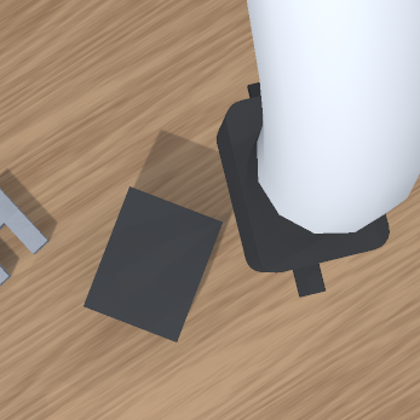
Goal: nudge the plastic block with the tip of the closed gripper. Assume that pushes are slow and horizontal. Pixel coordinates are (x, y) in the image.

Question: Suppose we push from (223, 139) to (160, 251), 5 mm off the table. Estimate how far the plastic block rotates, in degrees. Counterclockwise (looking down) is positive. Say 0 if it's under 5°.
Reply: 0
